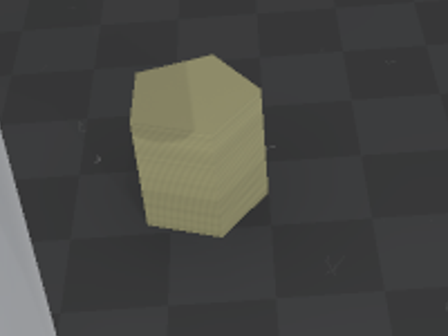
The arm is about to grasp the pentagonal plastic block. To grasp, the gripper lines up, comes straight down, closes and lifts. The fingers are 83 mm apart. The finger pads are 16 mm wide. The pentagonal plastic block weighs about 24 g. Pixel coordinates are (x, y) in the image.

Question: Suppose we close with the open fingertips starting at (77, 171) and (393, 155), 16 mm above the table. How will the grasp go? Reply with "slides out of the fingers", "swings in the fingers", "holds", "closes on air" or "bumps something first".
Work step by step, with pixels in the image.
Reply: Way in: clear.
The fingers overlap it by 19 mm from their tips.
Width at the pads: 32 mm
Once gripped, the pads press on it head-on.
Weight: about 24 g
Center of mass: (196, 146), 6 mm horizontally from the middle of where it's gripped
The pads can hold that.
Answer: holds
